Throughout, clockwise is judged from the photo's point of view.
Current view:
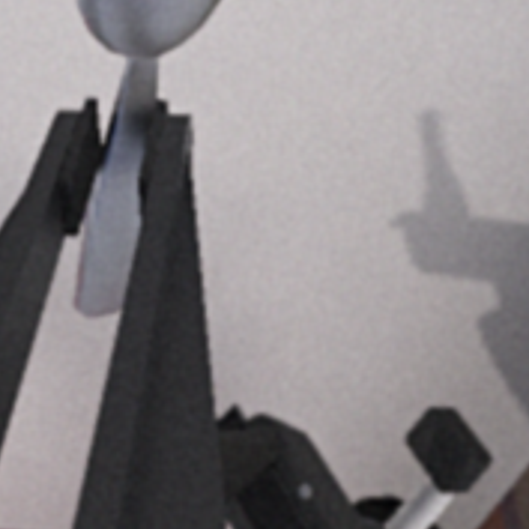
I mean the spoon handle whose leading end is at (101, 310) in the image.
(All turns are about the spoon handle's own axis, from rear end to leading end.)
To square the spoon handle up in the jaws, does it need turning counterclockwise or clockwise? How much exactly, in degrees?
clockwise, 23°
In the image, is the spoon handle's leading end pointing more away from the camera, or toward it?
away
